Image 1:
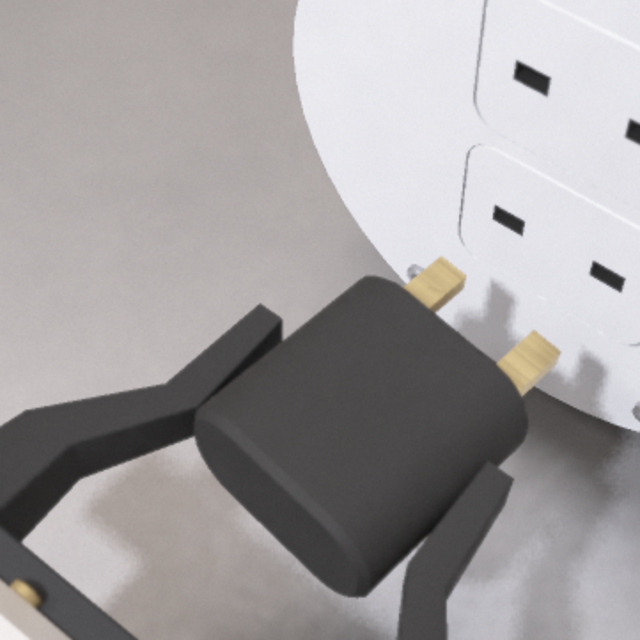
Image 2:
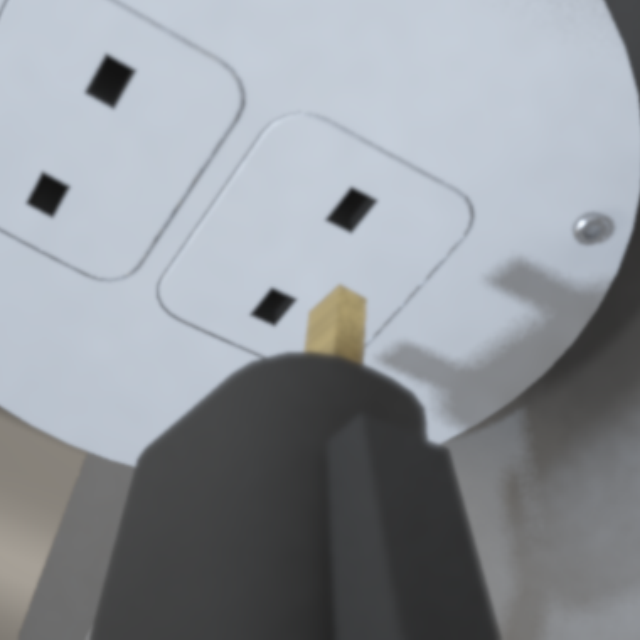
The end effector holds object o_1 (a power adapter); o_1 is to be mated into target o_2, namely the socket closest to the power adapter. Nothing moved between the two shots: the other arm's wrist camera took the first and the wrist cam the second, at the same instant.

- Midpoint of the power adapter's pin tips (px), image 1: (499, 307)
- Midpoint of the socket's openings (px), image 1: (557, 248)
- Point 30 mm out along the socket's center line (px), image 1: (468, 353)
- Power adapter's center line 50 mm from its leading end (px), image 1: (300, 482)
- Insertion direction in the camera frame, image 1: [0.60, -0.63, 0.50]
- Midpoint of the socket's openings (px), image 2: (310, 261)
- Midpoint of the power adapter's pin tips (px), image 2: (286, 347)
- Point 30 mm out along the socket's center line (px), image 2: (313, 412)
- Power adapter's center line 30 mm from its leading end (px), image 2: (257, 554)
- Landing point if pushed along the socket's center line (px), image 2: (288, 249)
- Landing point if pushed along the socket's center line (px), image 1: (560, 235)
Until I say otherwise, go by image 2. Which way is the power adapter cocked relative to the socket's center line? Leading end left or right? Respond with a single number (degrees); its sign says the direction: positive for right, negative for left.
6
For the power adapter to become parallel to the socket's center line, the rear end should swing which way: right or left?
Right
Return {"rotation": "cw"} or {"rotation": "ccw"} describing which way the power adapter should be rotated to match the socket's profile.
{"rotation": "ccw"}
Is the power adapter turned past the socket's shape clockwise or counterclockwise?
clockwise
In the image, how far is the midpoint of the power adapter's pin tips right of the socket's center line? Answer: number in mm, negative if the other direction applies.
-3.3
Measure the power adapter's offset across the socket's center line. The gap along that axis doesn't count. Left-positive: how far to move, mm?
-3.3 mm
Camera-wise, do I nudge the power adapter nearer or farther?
farther
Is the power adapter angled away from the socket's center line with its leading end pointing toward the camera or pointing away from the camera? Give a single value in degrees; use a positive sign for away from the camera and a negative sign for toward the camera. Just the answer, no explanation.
-4
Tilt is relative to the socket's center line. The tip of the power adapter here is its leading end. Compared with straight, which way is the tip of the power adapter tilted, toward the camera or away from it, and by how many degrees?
Toward the camera, 4°
